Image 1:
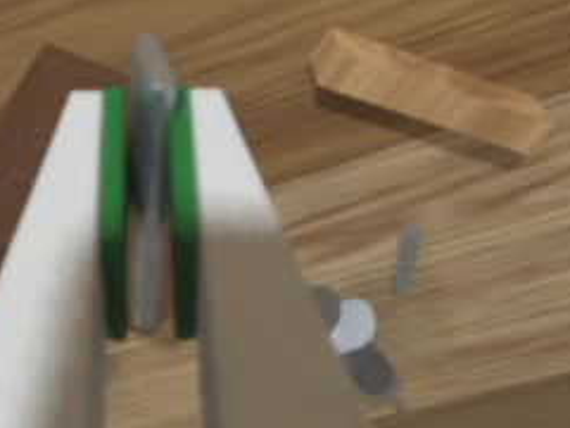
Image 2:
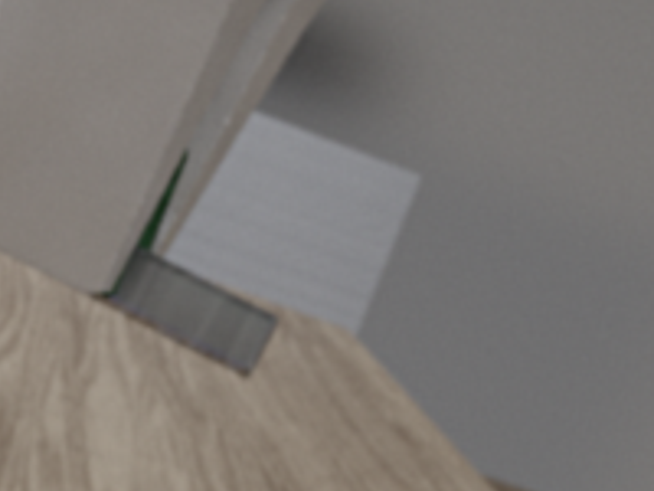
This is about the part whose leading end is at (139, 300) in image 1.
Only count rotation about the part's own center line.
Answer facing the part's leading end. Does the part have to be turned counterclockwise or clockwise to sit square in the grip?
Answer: counterclockwise
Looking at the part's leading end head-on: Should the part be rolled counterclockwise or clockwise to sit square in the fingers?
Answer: counterclockwise
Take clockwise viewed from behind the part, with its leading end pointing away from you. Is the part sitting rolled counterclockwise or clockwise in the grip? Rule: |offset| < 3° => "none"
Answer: counterclockwise
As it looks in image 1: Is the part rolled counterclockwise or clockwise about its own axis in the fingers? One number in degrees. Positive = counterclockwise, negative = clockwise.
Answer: 15
